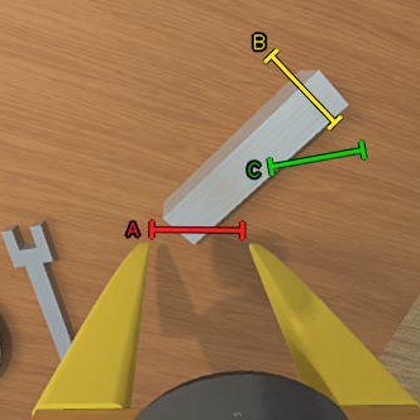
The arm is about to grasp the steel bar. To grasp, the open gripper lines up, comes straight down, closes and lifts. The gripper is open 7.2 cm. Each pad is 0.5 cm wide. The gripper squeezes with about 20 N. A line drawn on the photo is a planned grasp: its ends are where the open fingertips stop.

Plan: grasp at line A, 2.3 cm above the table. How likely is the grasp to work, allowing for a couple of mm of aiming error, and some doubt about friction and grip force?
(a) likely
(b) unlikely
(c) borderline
b
